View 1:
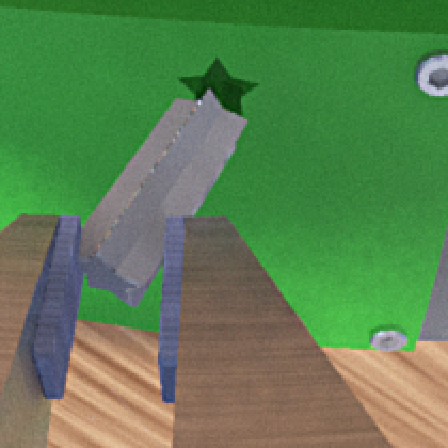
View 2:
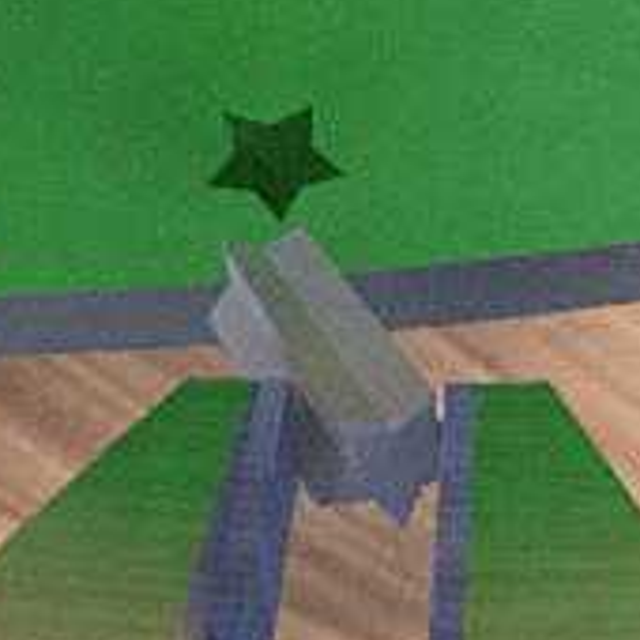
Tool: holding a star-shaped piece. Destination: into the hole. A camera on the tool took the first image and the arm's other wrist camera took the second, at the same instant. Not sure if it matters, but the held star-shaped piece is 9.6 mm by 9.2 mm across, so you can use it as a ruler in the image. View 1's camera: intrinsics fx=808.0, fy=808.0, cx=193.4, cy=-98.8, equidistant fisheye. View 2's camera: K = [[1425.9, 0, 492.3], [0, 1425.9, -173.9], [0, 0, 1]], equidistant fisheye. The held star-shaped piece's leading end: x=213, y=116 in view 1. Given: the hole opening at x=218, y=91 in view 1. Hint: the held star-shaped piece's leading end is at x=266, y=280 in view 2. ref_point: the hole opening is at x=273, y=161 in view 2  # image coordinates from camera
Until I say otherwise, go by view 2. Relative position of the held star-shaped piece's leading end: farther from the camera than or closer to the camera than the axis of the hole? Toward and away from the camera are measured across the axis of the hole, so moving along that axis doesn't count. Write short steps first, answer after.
View 2: tip at x=266, y=280, hole at x=273, y=161
View 1: tip at x=213, y=116, hole at x=218, y=91
Let g be the gap along the axis, d the offset away from view 2's camera, and s the offset to the right in view 2
s ≈ -0.6 mm
In view 2 it looks 8.7 mm out along the axis: 0.51 g + 0.86 d = 8.7
In view 1 it looks 3.1 mm out along the axis: 0.63 g - 0.77 d + 0.08 s = 3.1
Solving: g = 10.1 mm, d = 4.1 mm
Final answer: Farther

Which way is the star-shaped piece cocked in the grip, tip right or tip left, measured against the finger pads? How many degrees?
Left, 26 deg

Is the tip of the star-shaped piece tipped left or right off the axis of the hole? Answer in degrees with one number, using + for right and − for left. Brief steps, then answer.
Tip at x=266, y=280
20 mm back along its center line: x=362, y=419
If it were straight, that would be at x=269, y=467
The difference has a component of 93.8 px right
At about 16.62 px/mm, that's 93.8 / 16.62 = 5.6 mm
Its rear end leans asin(5.6 / 20) = 16° that way, so its tip points left
Final answer: -16

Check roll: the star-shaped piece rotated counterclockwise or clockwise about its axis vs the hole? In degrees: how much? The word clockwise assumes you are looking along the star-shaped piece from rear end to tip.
0 deg

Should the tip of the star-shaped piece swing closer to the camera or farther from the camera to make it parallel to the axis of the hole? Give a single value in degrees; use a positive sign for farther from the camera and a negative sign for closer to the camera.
-9

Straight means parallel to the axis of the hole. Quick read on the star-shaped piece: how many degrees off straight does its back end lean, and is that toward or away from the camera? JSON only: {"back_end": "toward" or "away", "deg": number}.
{"back_end": "toward", "deg": 9}
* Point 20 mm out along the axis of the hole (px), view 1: x=192, y=196
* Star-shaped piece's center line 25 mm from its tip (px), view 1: x=107, y=274
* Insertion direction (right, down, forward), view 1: [0.17, -0.42, 0.89]
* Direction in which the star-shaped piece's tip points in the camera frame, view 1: [0.45, -0.49, 0.75]
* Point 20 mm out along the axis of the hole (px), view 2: x=276, y=315
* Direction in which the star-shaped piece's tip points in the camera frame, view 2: [-0.42, -0.14, 0.90]
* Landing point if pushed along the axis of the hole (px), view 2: x=266, y=206
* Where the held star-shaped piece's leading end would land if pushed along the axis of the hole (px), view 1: x=225, y=67

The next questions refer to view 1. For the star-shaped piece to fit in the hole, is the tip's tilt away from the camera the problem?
No

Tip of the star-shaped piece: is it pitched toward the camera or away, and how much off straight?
Toward, 10°
